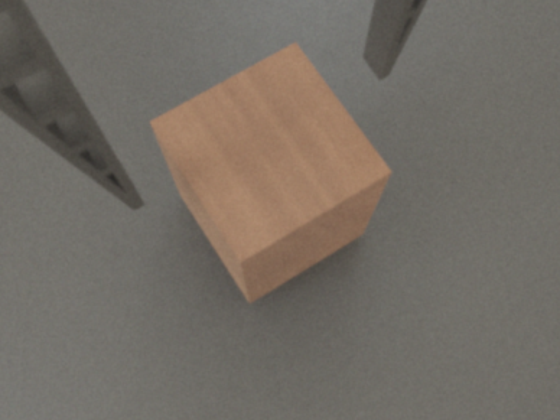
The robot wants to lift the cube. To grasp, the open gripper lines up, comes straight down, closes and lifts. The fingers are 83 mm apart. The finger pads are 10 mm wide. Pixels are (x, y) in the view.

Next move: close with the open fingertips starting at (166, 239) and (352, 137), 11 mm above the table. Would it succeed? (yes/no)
yes
